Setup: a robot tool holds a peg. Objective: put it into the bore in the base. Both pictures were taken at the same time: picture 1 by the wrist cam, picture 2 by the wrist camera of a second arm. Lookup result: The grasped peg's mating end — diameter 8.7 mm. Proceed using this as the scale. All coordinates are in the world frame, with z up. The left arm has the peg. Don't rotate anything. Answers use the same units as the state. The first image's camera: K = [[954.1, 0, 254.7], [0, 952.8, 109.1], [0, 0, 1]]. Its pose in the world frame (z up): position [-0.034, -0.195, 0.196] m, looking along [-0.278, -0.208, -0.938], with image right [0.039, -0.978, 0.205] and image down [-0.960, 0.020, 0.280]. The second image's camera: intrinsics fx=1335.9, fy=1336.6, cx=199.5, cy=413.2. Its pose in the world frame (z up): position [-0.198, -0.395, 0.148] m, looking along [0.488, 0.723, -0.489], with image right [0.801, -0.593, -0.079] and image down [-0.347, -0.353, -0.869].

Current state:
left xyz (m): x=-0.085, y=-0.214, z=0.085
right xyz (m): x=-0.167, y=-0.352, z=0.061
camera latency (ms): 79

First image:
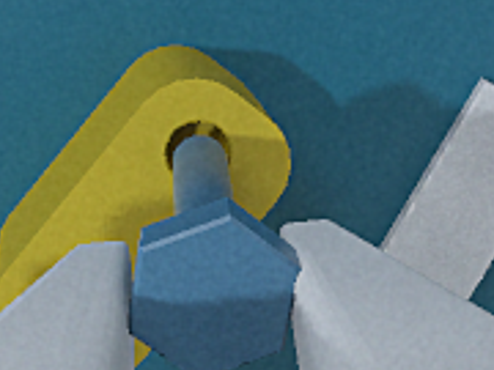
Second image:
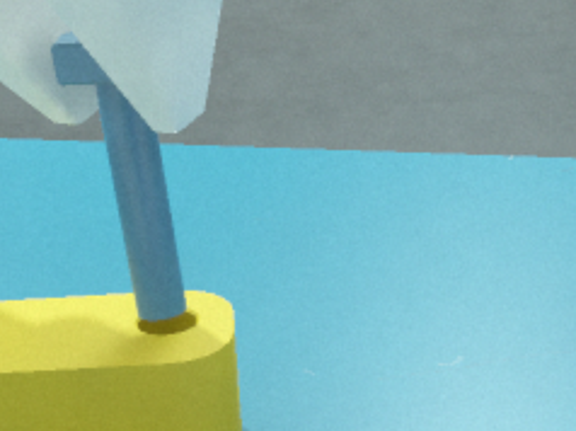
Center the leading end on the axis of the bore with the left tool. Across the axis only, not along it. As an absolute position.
x=-0.084, y=-0.214, z=0.085
